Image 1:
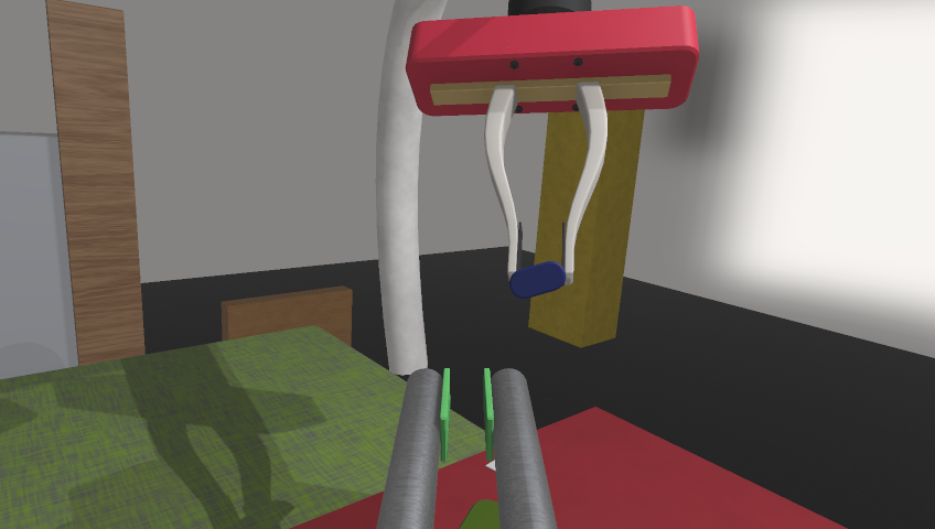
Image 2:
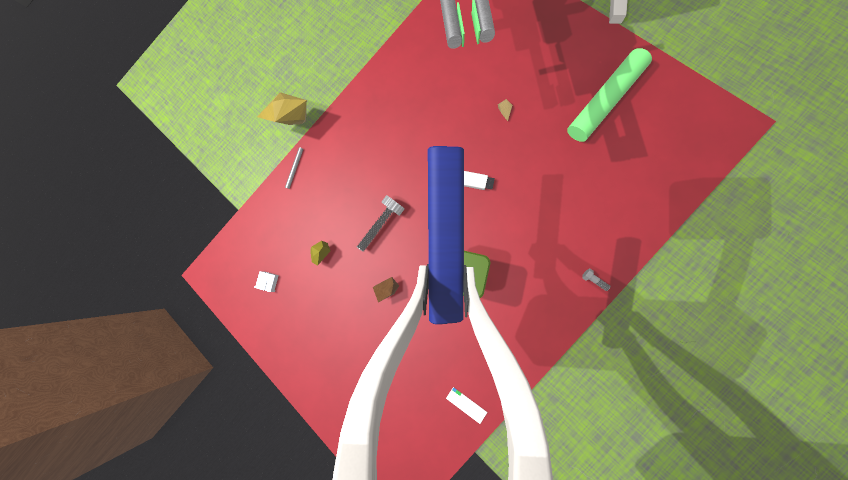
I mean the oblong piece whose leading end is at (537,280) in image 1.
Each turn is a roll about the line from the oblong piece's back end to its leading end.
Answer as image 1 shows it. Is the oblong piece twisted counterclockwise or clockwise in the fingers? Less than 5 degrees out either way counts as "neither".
Counterclockwise
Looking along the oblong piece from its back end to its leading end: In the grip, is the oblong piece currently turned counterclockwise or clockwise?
Clockwise
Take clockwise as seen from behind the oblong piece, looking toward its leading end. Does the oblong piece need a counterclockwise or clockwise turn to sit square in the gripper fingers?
Counterclockwise
